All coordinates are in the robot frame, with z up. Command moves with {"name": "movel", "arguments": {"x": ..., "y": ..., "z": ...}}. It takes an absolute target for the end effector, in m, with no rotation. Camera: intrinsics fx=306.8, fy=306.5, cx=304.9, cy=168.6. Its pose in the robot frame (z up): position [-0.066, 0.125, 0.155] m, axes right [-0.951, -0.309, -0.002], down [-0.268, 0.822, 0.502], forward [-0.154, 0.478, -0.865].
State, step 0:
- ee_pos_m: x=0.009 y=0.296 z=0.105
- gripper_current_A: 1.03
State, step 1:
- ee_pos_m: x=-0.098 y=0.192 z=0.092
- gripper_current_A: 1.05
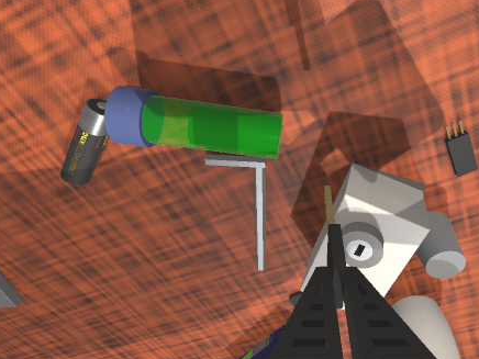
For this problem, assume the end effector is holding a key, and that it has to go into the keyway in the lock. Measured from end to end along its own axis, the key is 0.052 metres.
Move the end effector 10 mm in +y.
{"name": "movel", "arguments": {"x": -0.098, "y": 0.202, "z": 0.092}}
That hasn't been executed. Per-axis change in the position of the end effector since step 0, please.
x=-0.107 y=-0.104 z=-0.013
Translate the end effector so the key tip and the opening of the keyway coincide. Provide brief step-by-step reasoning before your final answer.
Now at x=-0.098 y=0.192 z=0.092
Move by x=-0.027 y=0.029 z=0.000
x: -0.098 - 0.027 = -0.125
y: 0.192 + 0.029 = 0.221
z: 0.092 + 0.000 = 0.092
Final answer: {"name": "movel", "arguments": {"x": -0.125, "y": 0.221, "z": 0.092}}
